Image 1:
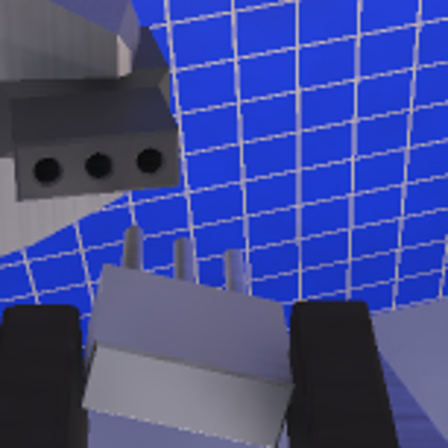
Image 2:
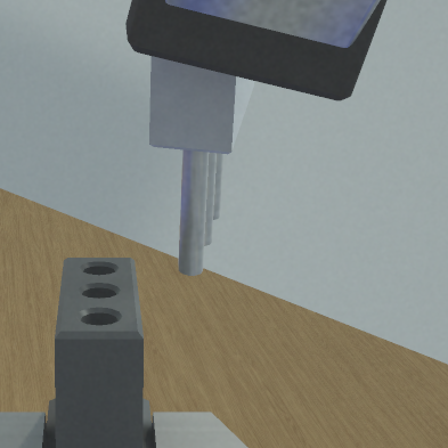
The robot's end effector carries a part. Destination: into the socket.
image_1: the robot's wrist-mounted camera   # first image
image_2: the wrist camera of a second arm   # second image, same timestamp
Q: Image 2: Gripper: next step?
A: Swing the part's tail end 10° away from the viewer, pivoting on its tip. Twist it 15° anticlockwise, as seen from its tail end. Shift the part 8.2 mm to the left and 8.6 mm toward the viewer. Then slide it straight in.
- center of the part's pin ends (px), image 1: [183, 246]
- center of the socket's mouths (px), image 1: [98, 166]
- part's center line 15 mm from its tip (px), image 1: [185, 333]
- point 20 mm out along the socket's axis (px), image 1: [125, 271]
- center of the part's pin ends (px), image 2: [200, 240]
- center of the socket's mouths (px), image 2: [99, 290]
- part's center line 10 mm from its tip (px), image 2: [205, 132]
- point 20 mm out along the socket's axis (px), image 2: [99, 31]
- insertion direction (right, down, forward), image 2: [0.00, 0.98, 0.21]
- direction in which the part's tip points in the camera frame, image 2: [0.00, 0.93, 0.37]
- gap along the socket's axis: 1.4 mm
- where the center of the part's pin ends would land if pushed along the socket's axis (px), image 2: [199, 256]
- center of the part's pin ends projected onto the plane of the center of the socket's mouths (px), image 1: [181, 239]
